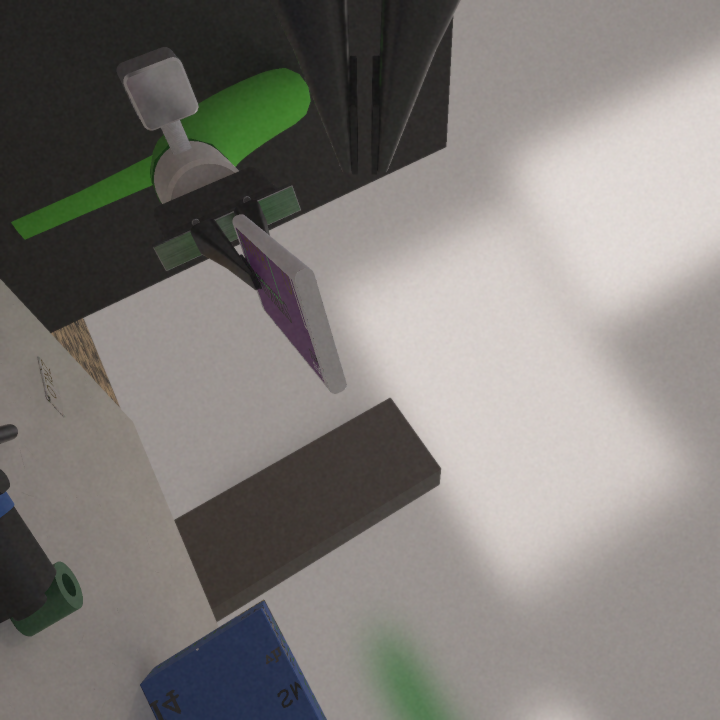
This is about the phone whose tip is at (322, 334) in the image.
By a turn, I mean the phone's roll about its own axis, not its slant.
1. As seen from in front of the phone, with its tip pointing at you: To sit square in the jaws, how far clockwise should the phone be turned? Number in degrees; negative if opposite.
-5
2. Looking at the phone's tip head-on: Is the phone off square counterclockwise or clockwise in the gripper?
clockwise
